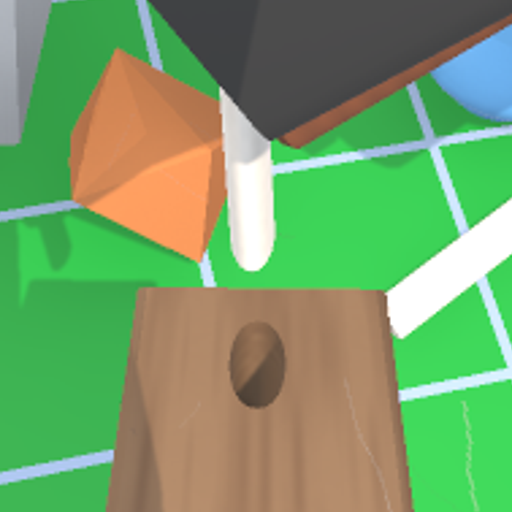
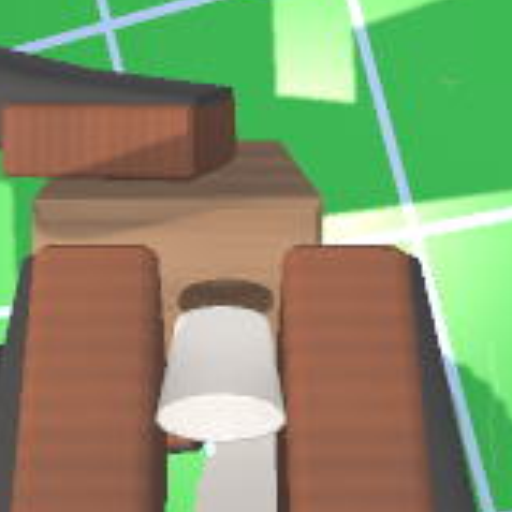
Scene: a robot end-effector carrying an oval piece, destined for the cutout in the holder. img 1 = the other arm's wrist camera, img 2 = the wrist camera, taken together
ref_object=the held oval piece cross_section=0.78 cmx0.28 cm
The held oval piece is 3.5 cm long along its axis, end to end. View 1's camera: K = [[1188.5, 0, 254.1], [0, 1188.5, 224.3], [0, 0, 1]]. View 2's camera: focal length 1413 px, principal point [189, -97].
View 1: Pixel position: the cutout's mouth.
[257, 362]
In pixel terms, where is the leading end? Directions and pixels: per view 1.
[252, 233]
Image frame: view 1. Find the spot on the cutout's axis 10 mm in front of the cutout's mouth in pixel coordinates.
[258, 246]
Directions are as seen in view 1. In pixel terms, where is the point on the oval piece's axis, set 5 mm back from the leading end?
[248, 168]
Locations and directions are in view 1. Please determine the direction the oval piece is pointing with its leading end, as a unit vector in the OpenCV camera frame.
[0.05, 0.80, 0.60]
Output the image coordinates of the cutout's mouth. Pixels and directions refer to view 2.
[226, 300]
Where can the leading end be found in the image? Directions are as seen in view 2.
[222, 323]
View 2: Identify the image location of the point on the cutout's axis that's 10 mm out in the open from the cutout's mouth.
[229, 323]
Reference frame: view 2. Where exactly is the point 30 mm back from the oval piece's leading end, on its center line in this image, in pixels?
[221, 401]
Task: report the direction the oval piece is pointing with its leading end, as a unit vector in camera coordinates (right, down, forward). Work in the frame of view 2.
[0.03, 0.13, 0.99]
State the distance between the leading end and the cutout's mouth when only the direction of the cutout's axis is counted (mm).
11.4 mm
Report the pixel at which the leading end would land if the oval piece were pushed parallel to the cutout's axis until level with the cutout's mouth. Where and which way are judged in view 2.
[219, 296]
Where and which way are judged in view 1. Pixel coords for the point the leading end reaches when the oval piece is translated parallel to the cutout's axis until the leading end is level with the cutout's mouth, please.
[252, 369]
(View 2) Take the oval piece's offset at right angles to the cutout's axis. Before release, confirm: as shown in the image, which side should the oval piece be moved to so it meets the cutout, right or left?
Right
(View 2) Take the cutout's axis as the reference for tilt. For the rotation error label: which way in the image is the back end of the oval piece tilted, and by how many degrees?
Left, 2°
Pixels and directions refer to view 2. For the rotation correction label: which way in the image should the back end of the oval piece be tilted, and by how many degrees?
Right, 2°
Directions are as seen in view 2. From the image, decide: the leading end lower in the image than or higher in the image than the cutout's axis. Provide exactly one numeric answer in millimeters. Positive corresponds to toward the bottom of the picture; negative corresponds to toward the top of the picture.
-0.4
